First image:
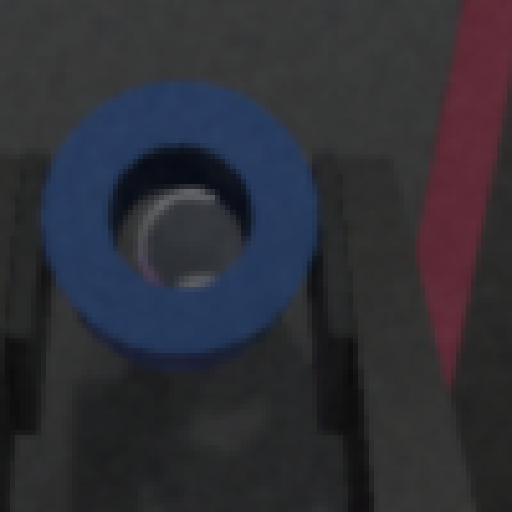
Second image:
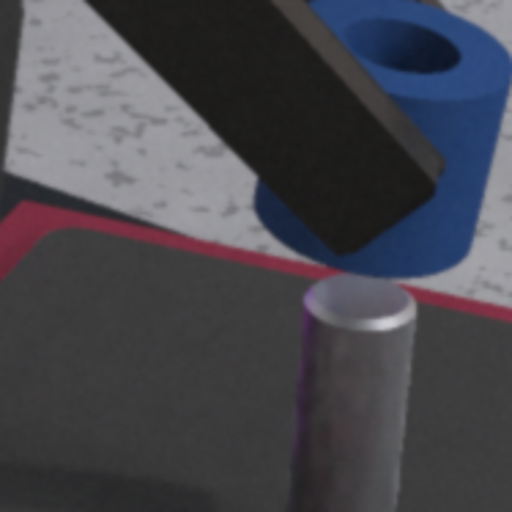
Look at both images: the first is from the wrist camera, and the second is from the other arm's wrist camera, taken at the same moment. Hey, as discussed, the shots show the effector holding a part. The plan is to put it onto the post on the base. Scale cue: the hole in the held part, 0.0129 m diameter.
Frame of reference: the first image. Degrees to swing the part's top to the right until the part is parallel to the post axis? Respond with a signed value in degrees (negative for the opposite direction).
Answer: -1
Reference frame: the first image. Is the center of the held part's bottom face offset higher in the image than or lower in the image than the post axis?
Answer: Lower
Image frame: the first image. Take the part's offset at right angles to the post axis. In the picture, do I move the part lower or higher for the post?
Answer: Move it higher in the picture.
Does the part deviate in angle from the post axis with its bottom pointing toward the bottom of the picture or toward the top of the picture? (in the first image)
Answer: Down
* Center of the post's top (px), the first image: [195, 246]
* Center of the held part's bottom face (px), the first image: [180, 250]
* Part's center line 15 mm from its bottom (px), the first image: [180, 227]
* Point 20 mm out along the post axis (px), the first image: [194, 239]
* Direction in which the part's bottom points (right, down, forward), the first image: [0.00, 0.14, 0.99]
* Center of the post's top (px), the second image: [361, 296]
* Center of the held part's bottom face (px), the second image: [362, 222]
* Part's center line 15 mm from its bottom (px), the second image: [389, 101]
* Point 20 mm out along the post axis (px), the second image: [376, 131]
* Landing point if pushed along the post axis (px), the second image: [356, 288]
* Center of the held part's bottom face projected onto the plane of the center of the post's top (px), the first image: [181, 253]
